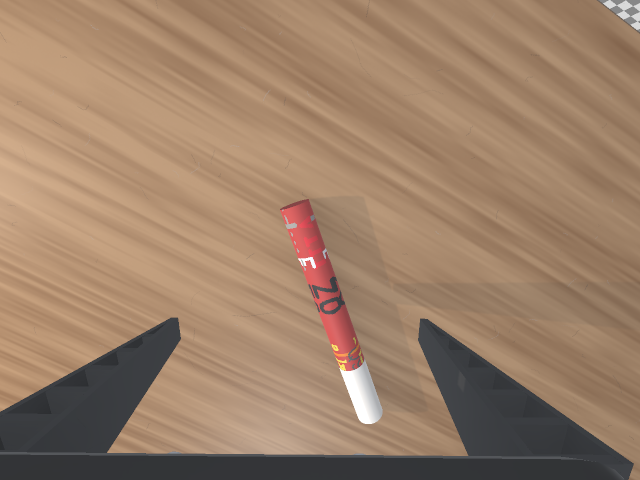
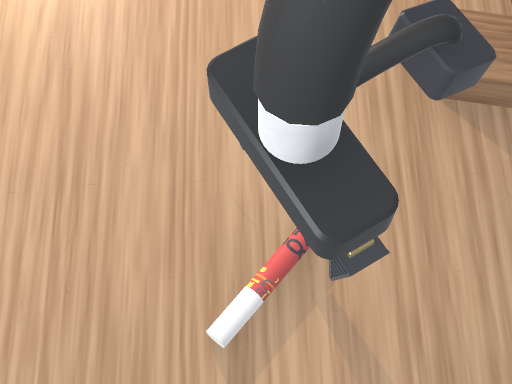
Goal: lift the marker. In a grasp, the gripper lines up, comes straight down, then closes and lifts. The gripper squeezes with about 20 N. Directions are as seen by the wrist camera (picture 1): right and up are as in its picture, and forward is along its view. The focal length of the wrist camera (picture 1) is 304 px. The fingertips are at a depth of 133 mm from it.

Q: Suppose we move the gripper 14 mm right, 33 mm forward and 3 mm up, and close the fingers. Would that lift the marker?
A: No.
